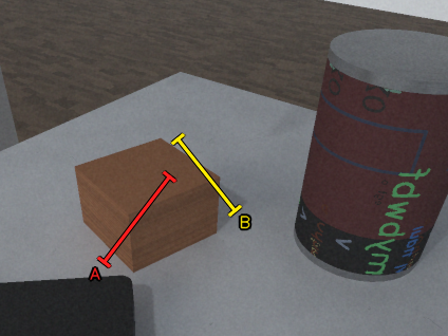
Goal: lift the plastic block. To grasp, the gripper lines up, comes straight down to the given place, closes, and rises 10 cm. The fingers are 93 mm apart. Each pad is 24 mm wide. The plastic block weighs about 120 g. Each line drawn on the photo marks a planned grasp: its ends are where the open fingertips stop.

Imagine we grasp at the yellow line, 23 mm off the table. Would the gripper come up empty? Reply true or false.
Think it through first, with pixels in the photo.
Open fingertips: (177, 139) and (234, 210)
Way in: clear.
The fingers overlap it by 17 mm from their tips.
They meet a corner or a slope.
That's too steep for friction to hold.
Answer: true
